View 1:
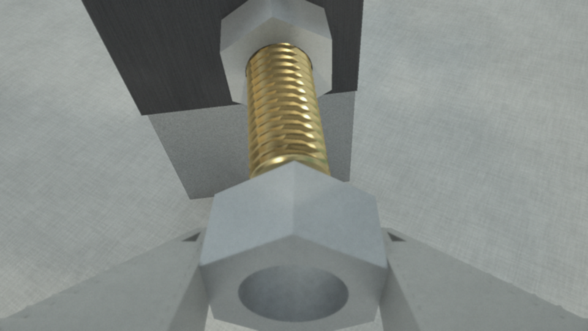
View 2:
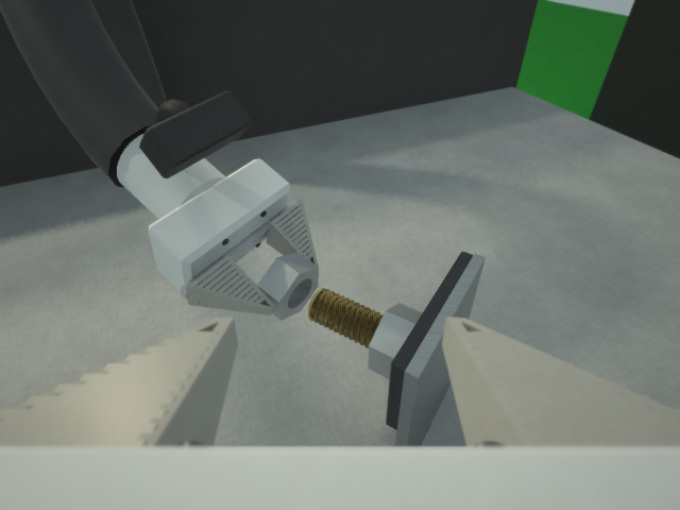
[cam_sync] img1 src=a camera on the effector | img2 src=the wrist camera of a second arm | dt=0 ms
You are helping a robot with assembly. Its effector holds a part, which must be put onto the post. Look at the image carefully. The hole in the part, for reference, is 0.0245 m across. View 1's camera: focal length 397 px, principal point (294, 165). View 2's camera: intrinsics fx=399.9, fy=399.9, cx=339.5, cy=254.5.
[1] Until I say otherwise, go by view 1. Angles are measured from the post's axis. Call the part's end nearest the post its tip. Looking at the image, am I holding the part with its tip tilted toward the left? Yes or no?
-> No
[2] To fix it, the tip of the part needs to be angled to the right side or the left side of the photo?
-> It needs to be angled to the left side.
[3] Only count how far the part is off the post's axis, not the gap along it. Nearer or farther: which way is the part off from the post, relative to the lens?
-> Nearer
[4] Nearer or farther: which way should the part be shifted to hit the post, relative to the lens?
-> Farther
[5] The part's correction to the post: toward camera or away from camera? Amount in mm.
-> Away from camera, 2.0 mm.
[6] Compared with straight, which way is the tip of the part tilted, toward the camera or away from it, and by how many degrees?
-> Away from the camera, 9°
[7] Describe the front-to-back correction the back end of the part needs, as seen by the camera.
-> Leaning away from the camera
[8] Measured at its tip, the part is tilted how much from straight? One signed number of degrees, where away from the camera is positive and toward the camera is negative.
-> +9°
